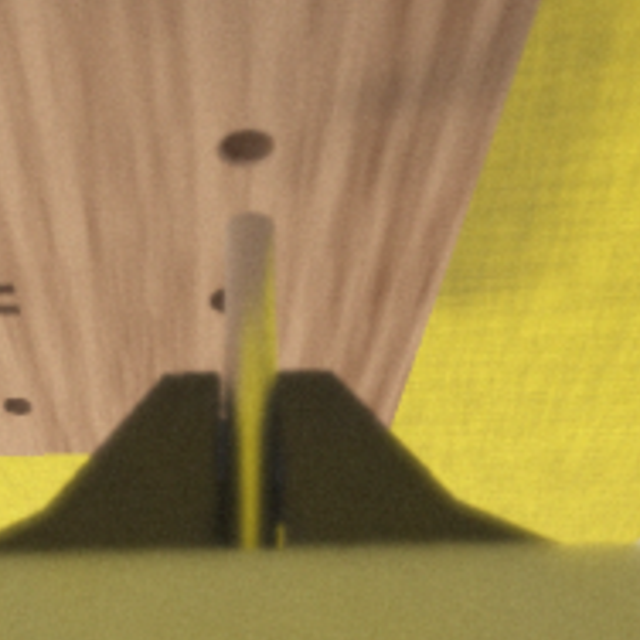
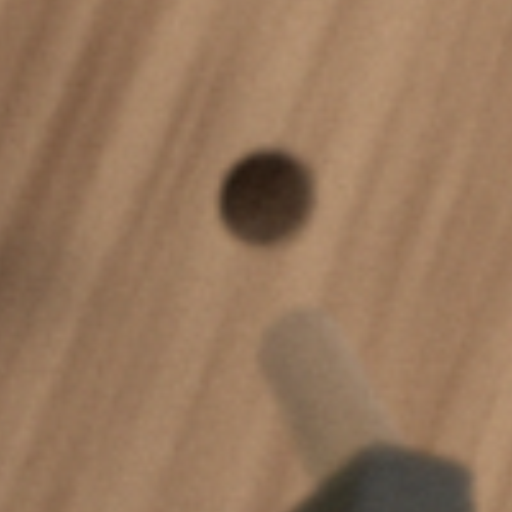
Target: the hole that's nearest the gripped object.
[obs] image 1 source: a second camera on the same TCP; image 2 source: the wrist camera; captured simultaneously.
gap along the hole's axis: 11.6 mm
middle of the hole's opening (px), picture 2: (265, 200)
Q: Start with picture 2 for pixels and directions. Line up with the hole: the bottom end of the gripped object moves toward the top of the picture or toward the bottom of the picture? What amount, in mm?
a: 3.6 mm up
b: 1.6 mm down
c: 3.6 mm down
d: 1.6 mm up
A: a
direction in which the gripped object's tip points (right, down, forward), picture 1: [-0.01, -0.87, 0.49]
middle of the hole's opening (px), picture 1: (248, 149)
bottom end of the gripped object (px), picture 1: (250, 228)
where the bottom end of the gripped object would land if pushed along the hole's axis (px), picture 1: (248, 125)
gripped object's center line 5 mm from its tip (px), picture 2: (327, 404)
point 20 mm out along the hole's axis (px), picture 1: (252, 328)
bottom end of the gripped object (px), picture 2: (300, 350)
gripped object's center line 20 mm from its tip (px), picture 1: (250, 413)
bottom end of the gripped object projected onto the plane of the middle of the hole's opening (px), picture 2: (241, 267)
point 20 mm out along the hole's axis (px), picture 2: (379, 342)
